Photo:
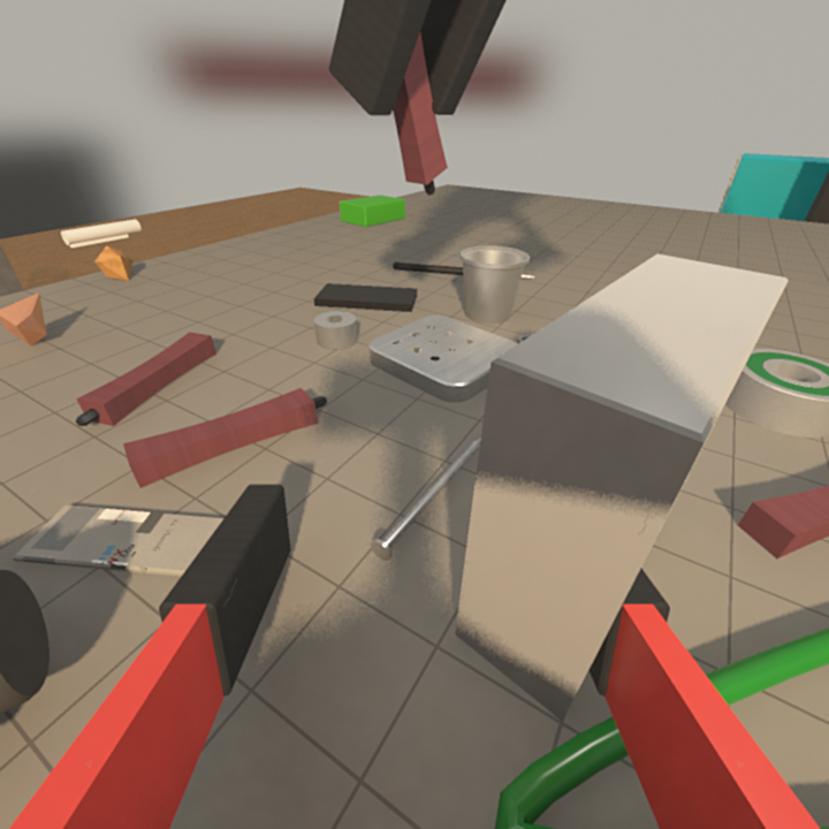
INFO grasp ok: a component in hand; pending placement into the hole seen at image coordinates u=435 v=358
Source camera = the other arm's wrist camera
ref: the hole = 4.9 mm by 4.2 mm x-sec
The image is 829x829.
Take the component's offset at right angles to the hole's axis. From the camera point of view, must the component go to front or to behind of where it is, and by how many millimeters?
To front, 9.7 mm
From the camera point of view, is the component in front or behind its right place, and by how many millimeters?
Behind, 9.7 mm
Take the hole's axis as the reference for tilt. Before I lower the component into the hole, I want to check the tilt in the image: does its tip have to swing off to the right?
No
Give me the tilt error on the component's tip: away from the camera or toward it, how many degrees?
Away from the camera, 17°
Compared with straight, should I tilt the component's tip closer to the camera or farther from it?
Closer to the camera.
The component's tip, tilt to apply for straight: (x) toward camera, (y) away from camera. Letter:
x
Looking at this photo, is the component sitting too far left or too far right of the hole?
It's sitting too far left.
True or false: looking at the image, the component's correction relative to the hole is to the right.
True
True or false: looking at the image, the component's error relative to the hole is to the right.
False
